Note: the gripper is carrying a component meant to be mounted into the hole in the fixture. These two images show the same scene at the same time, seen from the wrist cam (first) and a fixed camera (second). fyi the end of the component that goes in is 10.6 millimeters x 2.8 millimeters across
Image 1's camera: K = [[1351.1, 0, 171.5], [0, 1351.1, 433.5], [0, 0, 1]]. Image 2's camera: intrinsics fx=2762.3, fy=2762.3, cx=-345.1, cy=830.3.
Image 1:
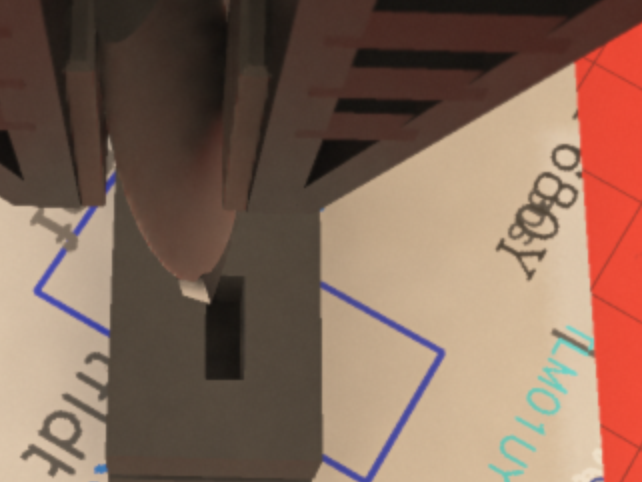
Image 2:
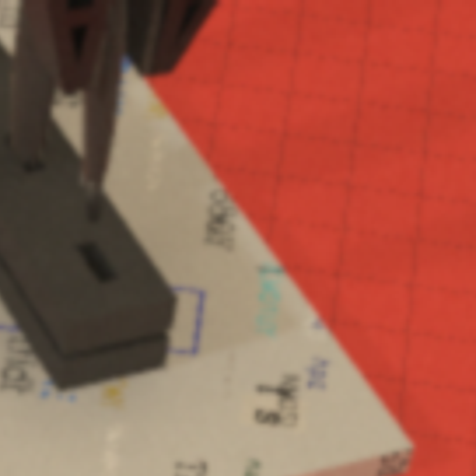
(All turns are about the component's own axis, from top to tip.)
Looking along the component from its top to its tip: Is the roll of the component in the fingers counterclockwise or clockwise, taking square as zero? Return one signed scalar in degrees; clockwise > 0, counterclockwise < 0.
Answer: +17.6

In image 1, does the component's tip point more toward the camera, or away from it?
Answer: away
